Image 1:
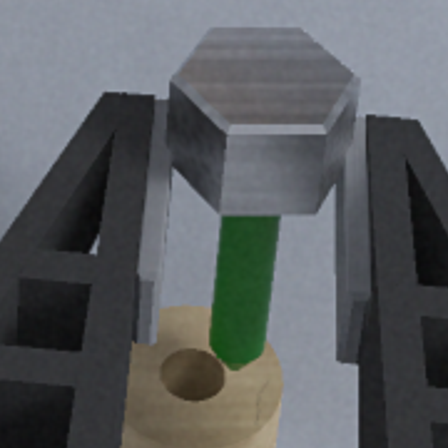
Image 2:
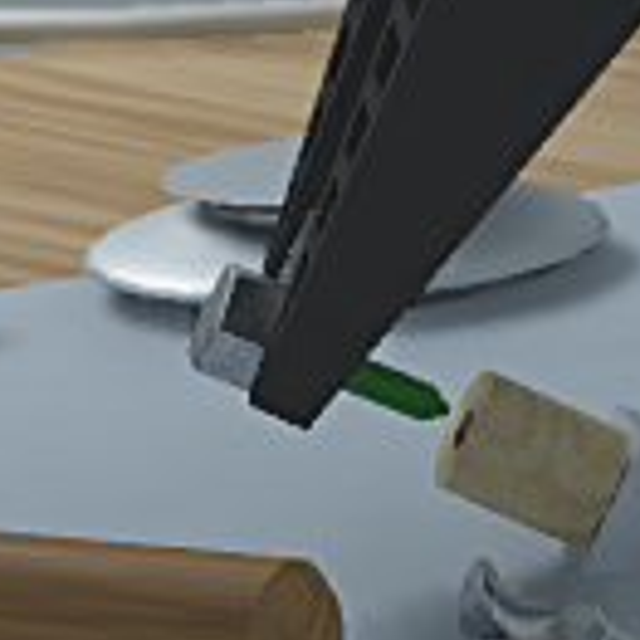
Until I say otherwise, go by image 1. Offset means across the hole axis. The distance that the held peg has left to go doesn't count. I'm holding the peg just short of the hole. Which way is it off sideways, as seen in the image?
Right.
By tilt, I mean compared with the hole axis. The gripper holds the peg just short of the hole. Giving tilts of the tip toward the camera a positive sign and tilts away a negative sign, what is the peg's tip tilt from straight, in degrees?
+2°
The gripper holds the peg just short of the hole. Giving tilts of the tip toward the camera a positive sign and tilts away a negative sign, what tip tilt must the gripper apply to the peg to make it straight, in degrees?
-2°
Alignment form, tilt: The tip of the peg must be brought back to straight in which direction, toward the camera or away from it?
The tip must be brought back 2° away from the camera.
